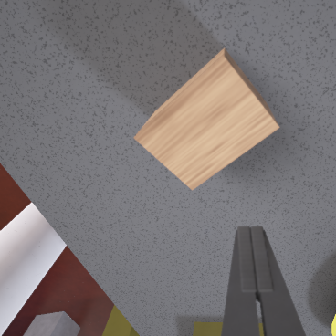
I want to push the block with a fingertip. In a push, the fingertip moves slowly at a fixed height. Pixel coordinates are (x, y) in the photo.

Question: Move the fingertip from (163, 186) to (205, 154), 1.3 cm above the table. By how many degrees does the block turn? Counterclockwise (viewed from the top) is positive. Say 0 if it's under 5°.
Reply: 15

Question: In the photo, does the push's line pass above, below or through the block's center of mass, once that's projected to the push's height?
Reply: Below it

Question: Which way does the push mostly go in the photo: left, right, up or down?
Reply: right
